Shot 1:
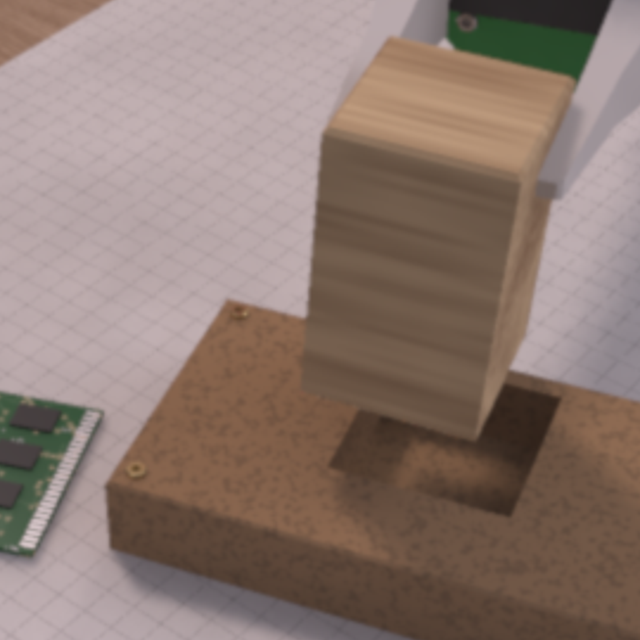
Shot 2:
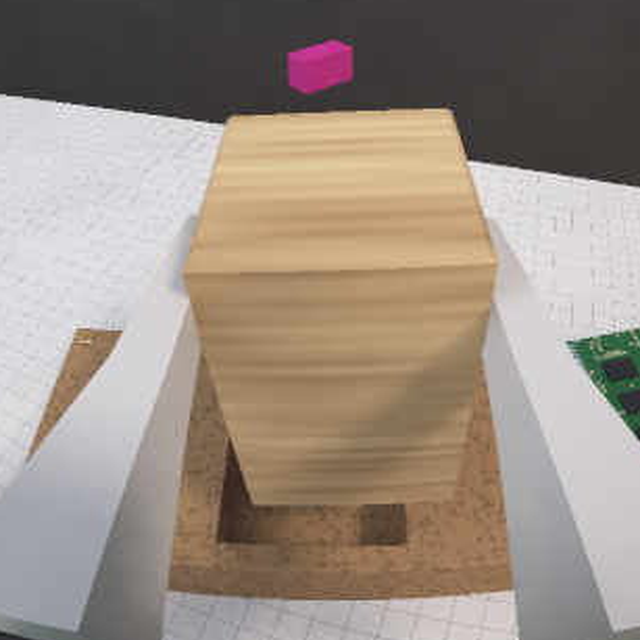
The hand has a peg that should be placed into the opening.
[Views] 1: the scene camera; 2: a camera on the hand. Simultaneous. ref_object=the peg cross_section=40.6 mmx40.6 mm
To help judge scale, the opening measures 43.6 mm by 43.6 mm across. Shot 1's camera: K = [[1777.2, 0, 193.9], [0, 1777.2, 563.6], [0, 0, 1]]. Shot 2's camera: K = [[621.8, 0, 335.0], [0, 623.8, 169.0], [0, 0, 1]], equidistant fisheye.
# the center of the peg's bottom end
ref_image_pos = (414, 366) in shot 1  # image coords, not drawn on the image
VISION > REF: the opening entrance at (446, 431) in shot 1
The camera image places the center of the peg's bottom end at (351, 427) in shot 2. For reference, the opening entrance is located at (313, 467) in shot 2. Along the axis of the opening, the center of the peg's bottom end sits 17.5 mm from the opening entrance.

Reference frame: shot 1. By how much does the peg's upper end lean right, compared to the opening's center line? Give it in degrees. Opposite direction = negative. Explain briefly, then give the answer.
Tip at (414, 366)
50 mm back along its center line: (441, 180)
If it were straight, that would be at (431, 181)
The difference has a component of 9.3 px right
At about 4.85 px/mm, that's 9.3 / 4.85 = 1.9 mm
Its upper end leans asin(1.9 / 50) = 2° that way, so its tip points left
Final answer: +2
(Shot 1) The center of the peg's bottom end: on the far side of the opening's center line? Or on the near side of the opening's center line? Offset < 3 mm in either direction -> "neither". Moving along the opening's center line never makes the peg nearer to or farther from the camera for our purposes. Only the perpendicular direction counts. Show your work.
Shot 1: tip at (414, 366), opening at (446, 431)
Shot 2: tip at (351, 427), opening at (313, 467)
Let g be the gap along the axis, d the offset away from shot 1's camera, and s the offset to the right in shot 1
s ≈ -8.8 mm
In shot 1 it looks 14.2 mm out along the axis: 0.74 g + 0.67 d + 0.01 s = 14.2
In shot 2 it looks 8.5 mm out along the axis: 0.51 g - 0.85 d - 0.14 s = 8.5
Solving: g = 17.5 mm, d = 2.0 mm
Final answer: neither
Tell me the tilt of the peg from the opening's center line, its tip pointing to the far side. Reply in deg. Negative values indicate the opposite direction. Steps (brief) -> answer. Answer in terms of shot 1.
Tip at (414, 366)
50 mm back along its center line: (441, 180)
If it were straight, that would be at (431, 181)
The difference has a component of 1.9 px to the far side
At about 2.78 px/mm, that's 1.9 / 2.78 = 0.7 mm
Its upper end leans asin(0.7 / 50) = 1° that way, so its tip points to the near side
Final answer: -1
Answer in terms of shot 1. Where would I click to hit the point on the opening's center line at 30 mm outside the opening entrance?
(458, 331)
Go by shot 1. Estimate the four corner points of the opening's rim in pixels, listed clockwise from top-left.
(388, 353), (562, 397), (510, 517), (326, 467)
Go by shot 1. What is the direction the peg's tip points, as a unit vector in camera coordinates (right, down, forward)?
[-0.02, 0.69, 0.72]
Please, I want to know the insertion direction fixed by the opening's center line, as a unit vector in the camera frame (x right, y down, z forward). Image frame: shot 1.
[0.02, 0.69, 0.73]
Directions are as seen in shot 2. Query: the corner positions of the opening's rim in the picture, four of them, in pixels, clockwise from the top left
(235, 396), (397, 397), (408, 545), (215, 542)
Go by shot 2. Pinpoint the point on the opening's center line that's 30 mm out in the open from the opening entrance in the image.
(308, 395)
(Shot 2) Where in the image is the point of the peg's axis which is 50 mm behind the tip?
(343, 264)
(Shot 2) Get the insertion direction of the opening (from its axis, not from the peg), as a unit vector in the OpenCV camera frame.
[0.01, 0.85, 0.53]
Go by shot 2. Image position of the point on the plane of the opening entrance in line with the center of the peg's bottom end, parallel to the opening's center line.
(350, 466)
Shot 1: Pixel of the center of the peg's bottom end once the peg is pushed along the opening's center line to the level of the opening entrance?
(409, 423)
